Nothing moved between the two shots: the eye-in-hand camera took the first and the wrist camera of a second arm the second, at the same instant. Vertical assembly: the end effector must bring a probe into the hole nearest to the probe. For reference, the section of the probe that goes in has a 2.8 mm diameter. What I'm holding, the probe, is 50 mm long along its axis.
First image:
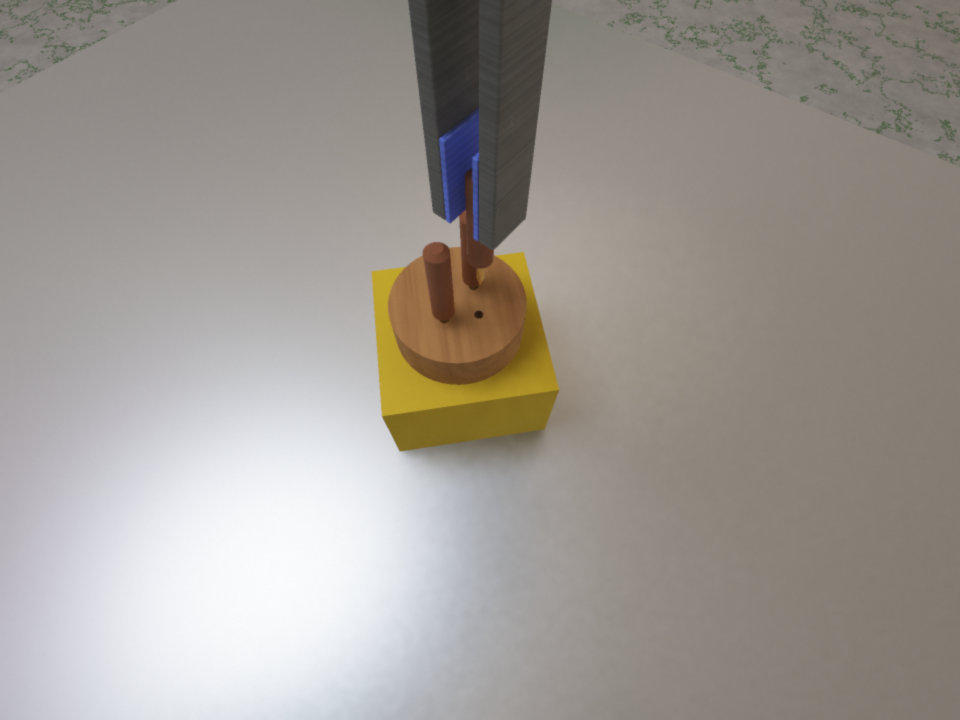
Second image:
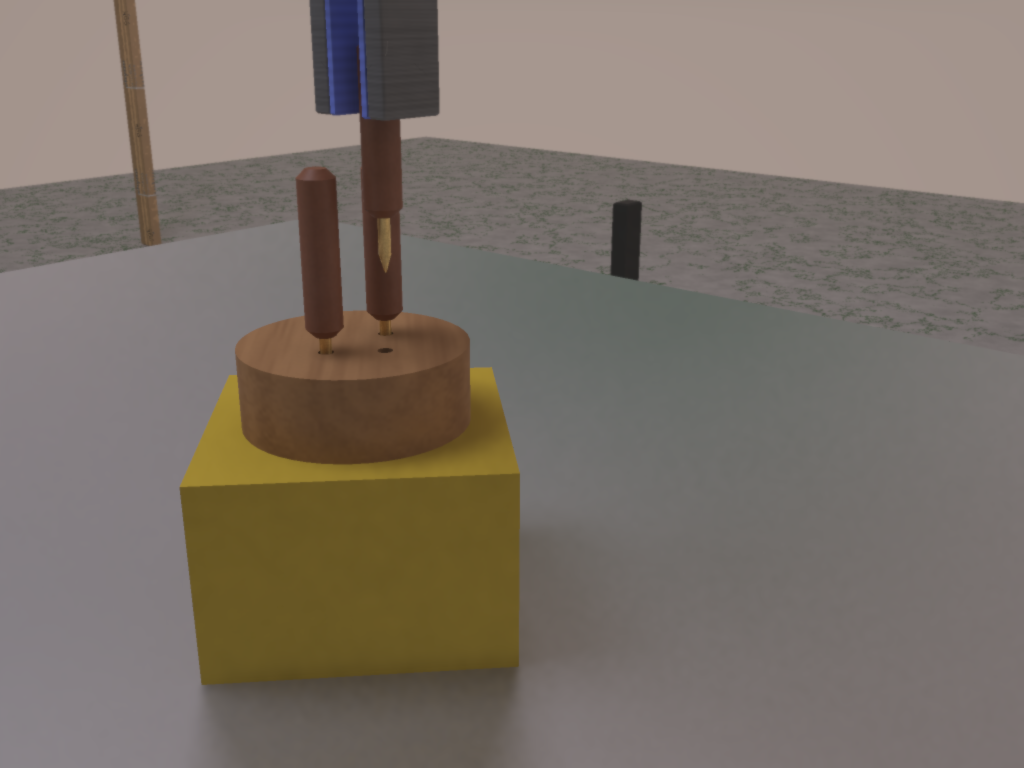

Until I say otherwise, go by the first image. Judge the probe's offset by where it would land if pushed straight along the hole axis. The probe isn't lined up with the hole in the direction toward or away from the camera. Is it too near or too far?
Too far

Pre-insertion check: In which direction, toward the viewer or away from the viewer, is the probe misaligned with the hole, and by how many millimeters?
Away from the viewer, 1.2 mm

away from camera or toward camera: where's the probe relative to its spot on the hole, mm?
away from camera, 1.2 mm
